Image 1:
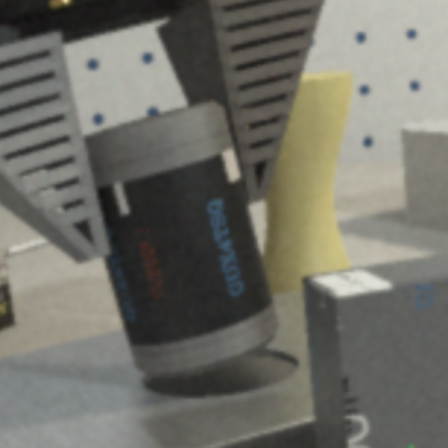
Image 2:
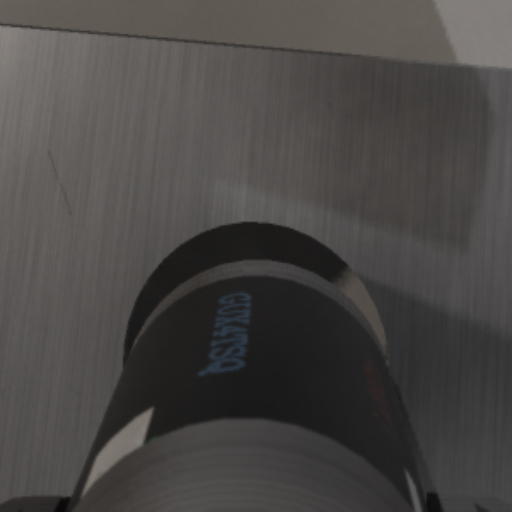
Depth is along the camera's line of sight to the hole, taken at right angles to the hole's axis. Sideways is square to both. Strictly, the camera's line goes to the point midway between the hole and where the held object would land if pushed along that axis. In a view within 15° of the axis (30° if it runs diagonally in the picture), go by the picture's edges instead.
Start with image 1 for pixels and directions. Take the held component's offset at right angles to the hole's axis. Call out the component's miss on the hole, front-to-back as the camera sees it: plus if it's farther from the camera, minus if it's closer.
+1.4 mm
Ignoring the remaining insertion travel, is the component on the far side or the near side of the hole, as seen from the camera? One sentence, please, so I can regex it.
It is on the far side.
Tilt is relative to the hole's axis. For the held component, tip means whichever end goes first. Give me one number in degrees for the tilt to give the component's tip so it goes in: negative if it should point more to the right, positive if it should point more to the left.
+9°
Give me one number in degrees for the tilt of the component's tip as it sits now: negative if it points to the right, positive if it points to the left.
-9°
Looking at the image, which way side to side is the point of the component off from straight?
Right
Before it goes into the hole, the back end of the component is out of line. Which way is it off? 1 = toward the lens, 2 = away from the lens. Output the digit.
2
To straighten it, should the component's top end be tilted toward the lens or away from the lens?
Toward the lens, 2 degrees.
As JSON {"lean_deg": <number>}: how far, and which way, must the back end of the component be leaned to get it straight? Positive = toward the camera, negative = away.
{"lean_deg": 2}
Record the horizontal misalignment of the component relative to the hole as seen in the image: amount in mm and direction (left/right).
2.0 mm left
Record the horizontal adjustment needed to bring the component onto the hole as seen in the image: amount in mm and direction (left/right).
2.0 mm right
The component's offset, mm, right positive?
-2.0 mm
